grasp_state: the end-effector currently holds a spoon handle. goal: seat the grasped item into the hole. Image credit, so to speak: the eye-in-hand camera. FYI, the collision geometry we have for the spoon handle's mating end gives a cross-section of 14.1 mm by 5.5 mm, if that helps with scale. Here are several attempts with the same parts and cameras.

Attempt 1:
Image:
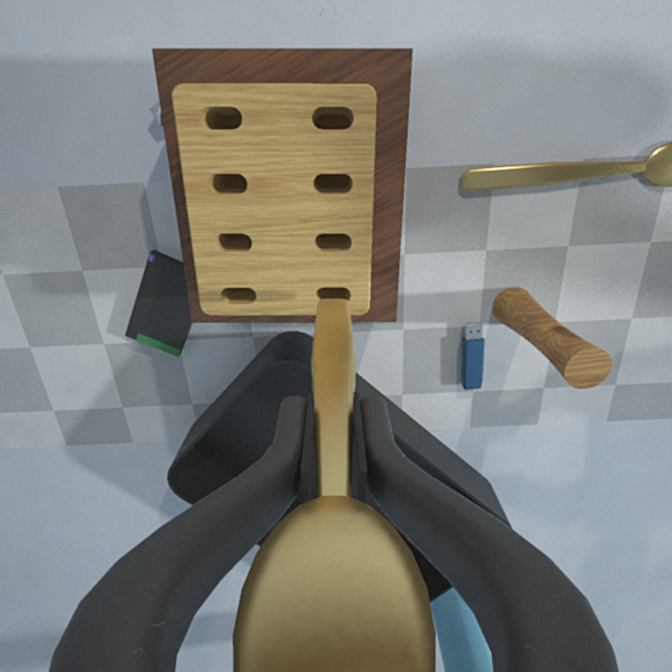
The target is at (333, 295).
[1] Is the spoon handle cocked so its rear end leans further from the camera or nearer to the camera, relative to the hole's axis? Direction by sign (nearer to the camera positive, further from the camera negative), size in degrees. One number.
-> 0
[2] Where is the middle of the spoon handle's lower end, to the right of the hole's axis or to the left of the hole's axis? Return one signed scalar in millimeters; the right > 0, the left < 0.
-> 0
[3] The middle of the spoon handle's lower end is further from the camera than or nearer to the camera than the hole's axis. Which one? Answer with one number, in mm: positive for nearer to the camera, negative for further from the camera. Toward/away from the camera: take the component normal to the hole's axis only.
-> 0
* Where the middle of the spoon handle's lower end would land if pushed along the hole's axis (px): (333, 295)

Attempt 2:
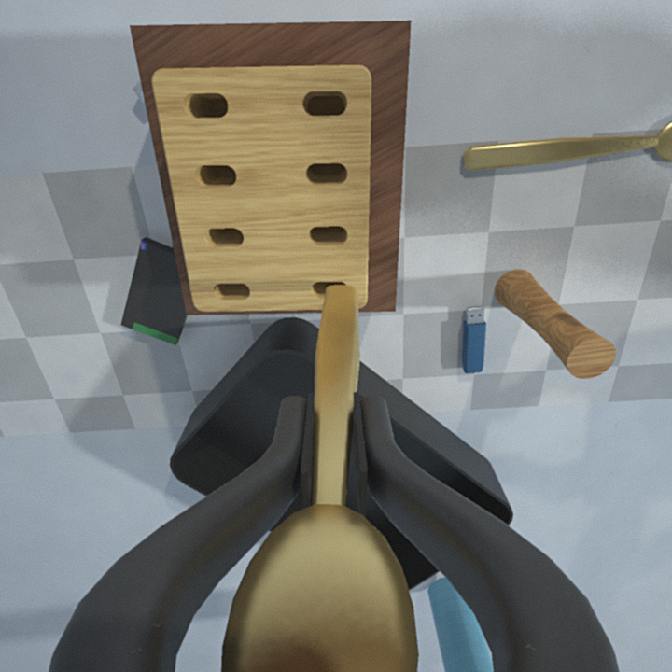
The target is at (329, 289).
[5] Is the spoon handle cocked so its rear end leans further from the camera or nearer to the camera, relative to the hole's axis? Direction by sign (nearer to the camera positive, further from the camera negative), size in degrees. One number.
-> 0
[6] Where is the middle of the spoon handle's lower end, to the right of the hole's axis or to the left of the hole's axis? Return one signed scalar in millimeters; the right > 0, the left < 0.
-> 5
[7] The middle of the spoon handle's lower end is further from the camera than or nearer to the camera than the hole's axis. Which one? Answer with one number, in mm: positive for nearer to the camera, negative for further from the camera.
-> 2
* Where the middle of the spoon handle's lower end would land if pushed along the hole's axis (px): (341, 284)

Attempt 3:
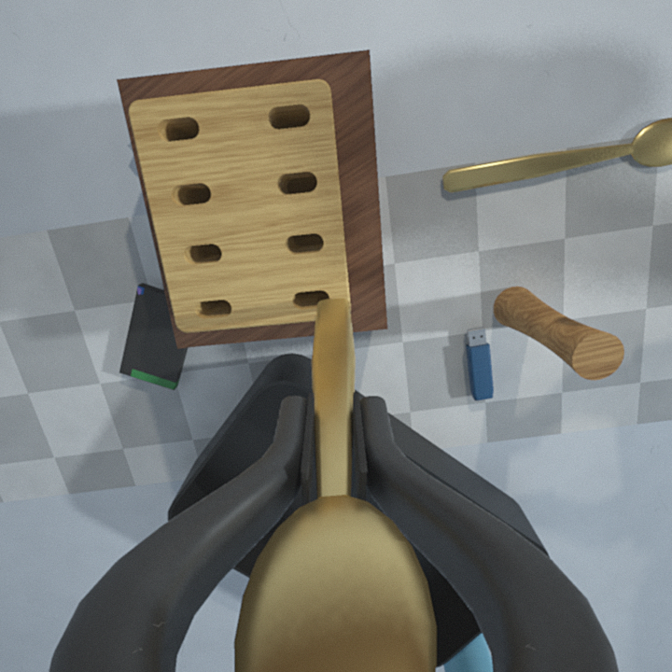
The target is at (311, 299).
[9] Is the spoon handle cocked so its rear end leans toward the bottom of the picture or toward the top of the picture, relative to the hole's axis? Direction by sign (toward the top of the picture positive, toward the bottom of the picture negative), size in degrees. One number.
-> -6
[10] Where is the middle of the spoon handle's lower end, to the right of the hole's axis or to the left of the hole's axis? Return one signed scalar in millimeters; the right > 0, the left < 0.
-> 10
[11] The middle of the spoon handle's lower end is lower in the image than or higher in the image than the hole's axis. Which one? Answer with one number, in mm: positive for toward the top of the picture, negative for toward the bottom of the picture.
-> -1
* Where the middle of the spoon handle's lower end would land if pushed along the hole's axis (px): (333, 302)

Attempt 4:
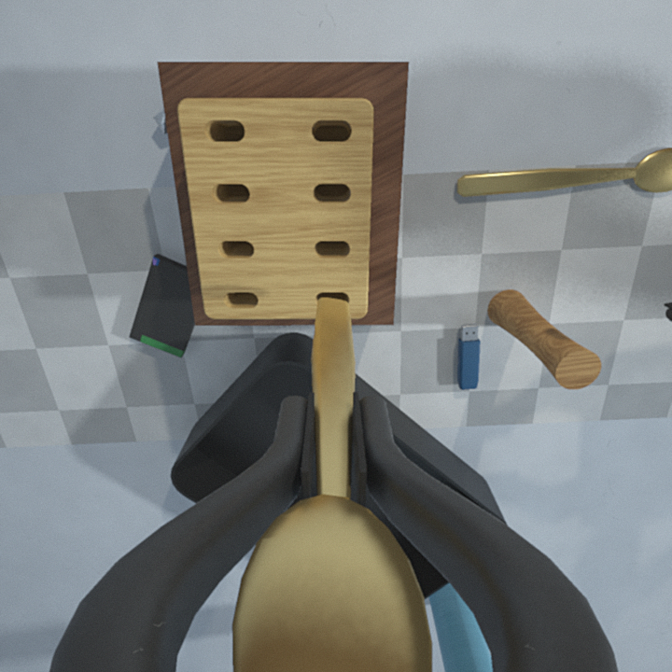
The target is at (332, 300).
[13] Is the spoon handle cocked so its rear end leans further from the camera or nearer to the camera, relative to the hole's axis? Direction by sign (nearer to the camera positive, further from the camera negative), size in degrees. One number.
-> 0
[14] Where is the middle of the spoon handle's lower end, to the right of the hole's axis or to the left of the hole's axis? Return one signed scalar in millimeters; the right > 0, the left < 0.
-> 0
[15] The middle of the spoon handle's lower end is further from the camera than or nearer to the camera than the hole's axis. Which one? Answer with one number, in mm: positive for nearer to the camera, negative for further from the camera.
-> 4
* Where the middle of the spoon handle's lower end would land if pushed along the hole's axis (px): (333, 291)

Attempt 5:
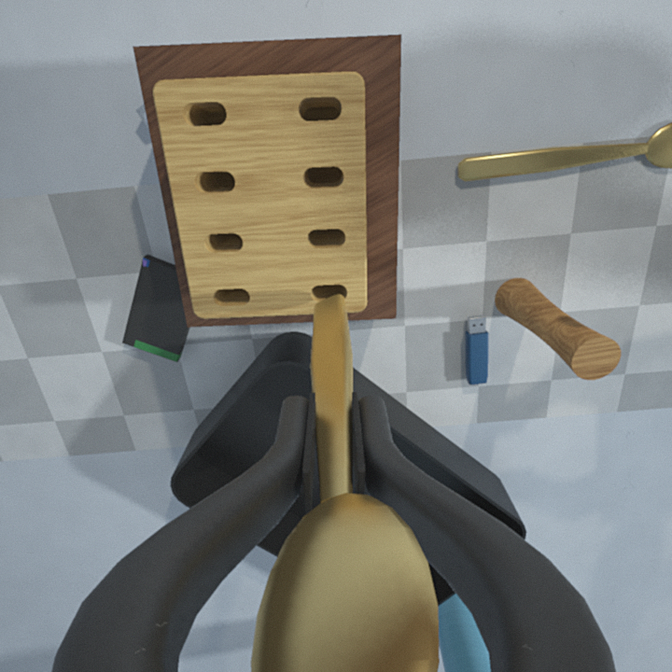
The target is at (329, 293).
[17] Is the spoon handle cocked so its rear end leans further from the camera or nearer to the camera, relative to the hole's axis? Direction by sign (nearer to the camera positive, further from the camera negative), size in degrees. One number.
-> 0
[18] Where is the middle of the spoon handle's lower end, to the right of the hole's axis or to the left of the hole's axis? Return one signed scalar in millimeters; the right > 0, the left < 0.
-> 0
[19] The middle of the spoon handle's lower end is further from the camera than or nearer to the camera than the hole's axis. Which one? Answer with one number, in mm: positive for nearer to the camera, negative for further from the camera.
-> -2
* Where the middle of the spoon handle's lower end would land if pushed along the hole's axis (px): (329, 298)

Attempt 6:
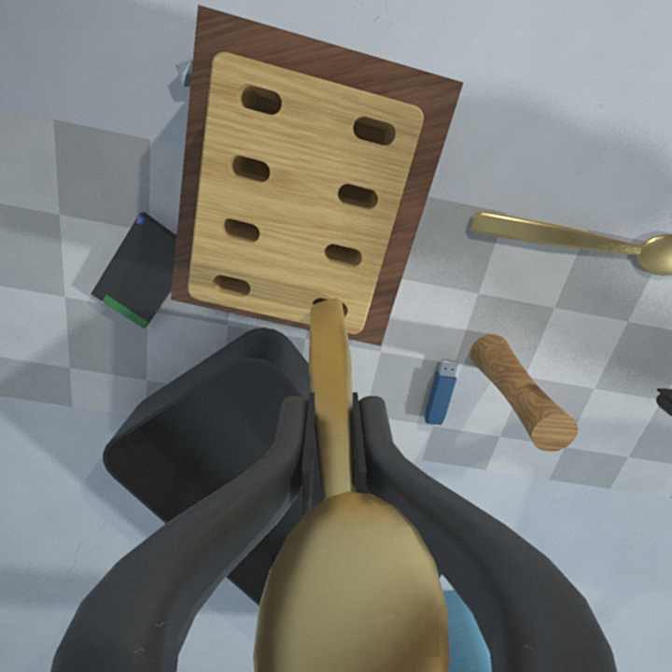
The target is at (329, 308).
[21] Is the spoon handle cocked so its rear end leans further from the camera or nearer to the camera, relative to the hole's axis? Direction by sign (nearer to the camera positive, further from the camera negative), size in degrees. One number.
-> 1
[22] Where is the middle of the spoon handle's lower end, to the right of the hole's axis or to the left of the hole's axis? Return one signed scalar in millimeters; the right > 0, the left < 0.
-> -2
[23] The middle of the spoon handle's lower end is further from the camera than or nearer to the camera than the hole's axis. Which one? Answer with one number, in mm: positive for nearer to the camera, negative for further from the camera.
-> 2
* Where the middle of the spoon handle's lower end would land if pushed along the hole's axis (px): (326, 303)

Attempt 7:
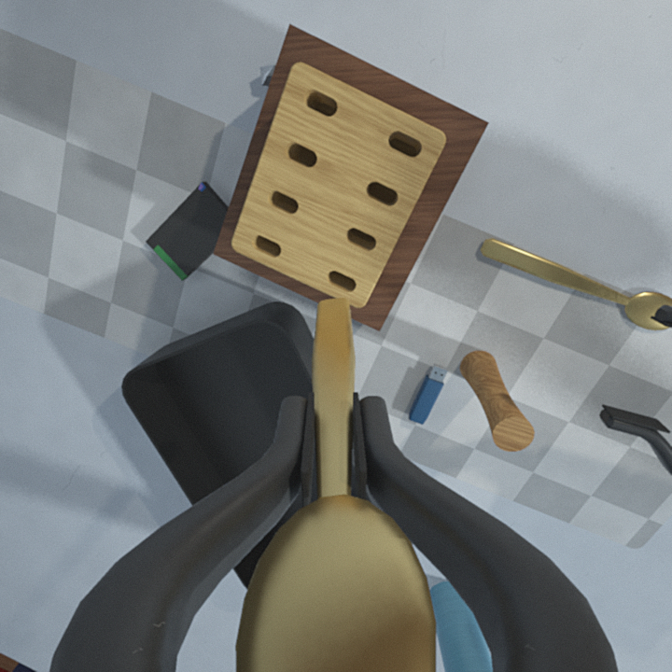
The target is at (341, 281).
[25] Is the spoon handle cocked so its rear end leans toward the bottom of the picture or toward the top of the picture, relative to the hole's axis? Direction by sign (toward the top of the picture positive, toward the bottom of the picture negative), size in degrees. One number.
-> -3
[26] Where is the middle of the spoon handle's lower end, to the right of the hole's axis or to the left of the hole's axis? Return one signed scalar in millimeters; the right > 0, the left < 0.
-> 0
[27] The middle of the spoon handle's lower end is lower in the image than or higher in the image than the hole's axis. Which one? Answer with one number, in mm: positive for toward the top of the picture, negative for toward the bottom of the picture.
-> 0
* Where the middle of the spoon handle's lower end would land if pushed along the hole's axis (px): (342, 281)

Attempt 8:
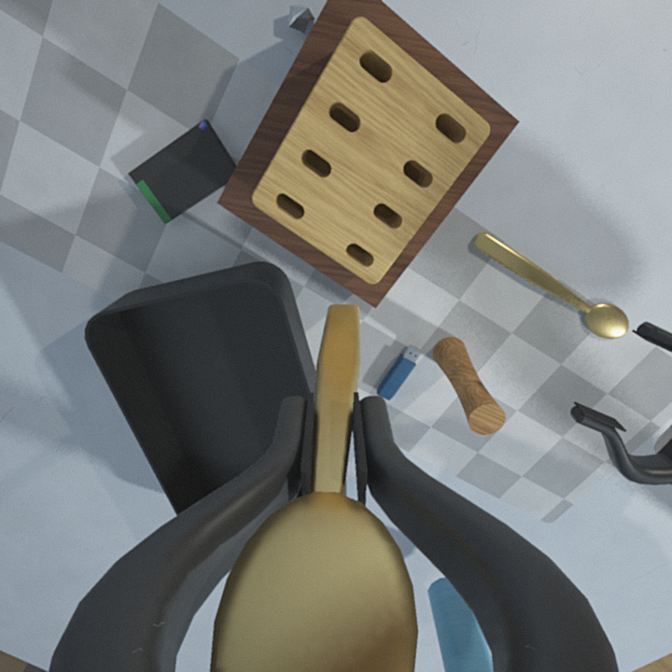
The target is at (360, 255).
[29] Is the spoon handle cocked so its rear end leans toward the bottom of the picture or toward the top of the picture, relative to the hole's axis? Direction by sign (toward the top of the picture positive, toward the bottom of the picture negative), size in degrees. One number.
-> 2
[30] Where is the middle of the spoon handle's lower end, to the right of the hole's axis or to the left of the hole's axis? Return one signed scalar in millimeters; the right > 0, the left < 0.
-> -9
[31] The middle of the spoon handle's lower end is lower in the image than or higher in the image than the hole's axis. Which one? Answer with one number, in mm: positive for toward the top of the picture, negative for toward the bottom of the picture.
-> -13
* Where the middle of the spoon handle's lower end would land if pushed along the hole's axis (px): (342, 279)
